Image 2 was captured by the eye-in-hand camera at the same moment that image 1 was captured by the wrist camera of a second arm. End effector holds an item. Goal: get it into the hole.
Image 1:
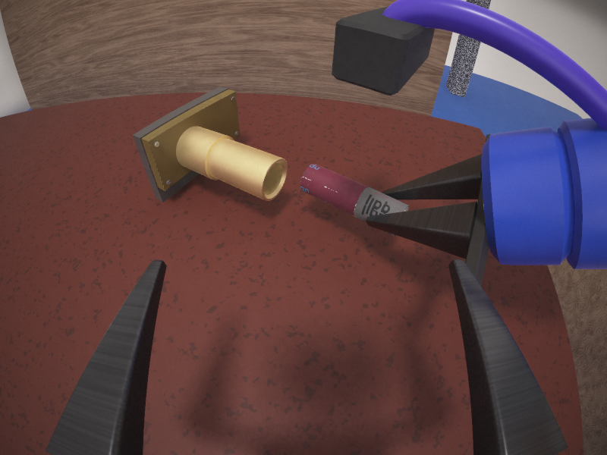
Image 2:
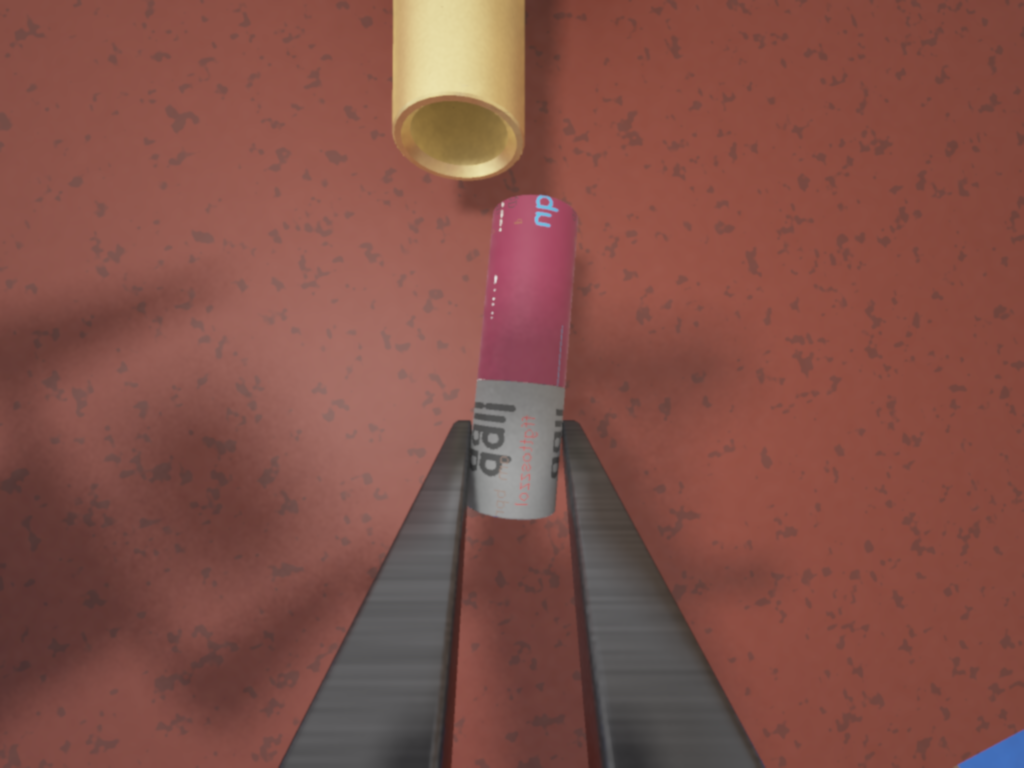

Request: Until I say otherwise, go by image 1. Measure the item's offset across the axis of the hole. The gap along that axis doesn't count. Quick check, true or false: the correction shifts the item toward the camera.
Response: True
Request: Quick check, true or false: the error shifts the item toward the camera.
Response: False
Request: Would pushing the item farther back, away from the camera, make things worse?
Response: Yes
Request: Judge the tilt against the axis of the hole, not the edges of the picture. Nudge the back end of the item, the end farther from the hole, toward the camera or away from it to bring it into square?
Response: Away from it
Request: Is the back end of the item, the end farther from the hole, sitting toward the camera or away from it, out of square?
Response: Toward the camera
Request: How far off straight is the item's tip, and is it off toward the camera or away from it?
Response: 5.4°, away from the camera
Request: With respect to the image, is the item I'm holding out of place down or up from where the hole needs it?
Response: up
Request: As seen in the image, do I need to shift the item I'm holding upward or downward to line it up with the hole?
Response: downward
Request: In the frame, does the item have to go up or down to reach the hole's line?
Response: It has to go down in the frame.
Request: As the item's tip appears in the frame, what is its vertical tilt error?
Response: Tip tilted up
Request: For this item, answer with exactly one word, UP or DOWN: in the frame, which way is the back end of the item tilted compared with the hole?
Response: DOWN
